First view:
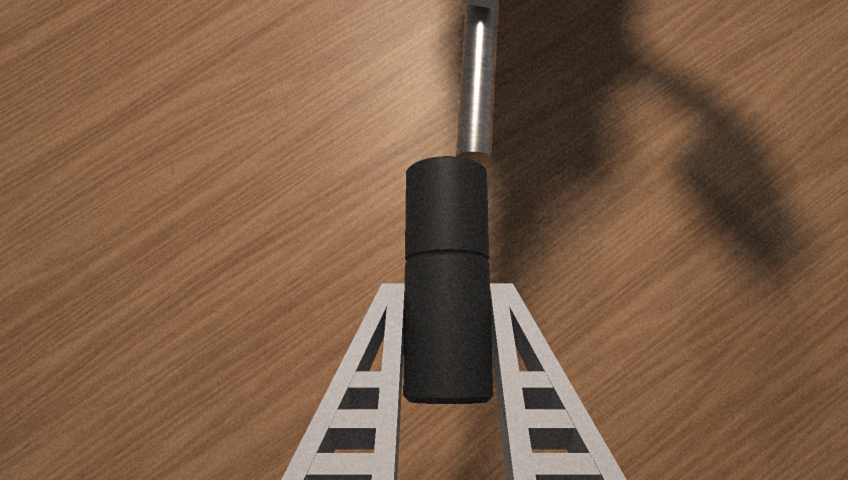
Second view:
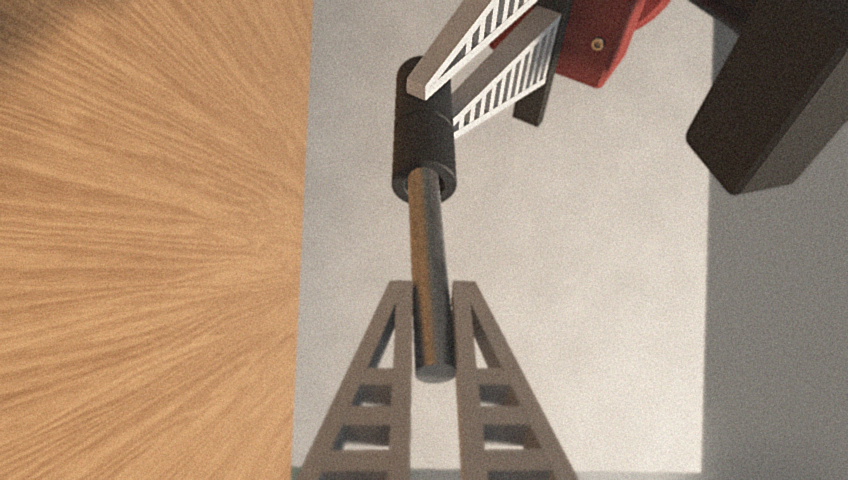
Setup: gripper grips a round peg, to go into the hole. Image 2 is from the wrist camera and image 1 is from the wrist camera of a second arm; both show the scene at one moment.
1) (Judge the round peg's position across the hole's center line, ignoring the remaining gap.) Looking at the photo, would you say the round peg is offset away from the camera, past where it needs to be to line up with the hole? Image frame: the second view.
No
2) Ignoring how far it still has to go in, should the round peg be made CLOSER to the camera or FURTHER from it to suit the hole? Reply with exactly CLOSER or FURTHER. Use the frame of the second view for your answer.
FURTHER
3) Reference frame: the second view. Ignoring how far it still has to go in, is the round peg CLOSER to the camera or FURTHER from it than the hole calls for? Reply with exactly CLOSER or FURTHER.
CLOSER
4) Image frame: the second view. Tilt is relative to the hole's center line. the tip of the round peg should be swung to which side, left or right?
right
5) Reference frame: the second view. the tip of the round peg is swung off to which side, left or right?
left
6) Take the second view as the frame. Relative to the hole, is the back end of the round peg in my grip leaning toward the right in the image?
Yes
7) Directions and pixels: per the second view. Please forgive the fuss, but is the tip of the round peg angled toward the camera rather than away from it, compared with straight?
No
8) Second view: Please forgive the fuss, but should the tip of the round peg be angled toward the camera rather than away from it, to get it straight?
Yes
